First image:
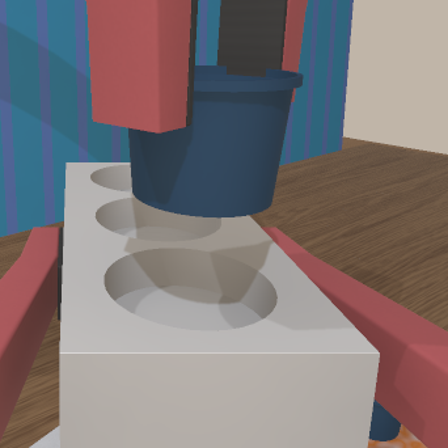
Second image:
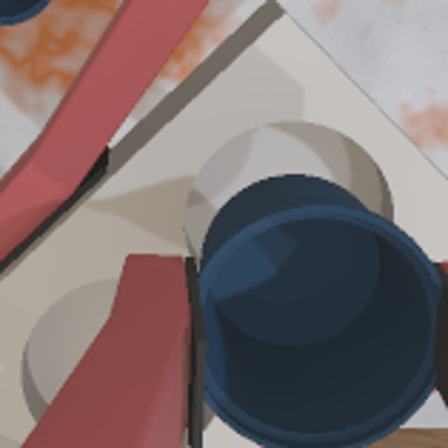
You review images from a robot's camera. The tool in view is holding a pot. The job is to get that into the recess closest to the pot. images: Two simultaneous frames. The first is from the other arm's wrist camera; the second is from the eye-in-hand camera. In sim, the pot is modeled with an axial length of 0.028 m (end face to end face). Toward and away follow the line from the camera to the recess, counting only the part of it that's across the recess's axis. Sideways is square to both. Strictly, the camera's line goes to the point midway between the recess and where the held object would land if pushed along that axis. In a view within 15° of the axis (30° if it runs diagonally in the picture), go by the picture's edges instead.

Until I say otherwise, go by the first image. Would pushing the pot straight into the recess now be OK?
Yes. It's lined up and straight, so push it straight in.
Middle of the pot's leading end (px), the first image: x=200, y=193
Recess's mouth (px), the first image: x=187, y=282
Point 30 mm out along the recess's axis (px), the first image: x=193, y=159
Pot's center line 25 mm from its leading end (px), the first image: x=206, y=84
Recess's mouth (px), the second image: x=289, y=222
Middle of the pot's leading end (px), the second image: x=292, y=262
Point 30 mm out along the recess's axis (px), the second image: x=313, y=285
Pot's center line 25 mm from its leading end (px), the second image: x=314, y=325
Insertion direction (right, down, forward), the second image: [0.00, -0.18, 0.98]
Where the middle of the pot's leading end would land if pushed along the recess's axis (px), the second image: x=276, y=219
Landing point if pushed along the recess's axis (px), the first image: x=195, y=280
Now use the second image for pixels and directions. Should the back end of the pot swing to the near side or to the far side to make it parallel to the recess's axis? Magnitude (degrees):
0°
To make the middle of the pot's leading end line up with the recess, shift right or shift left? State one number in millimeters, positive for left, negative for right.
-2
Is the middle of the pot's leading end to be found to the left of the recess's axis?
Yes
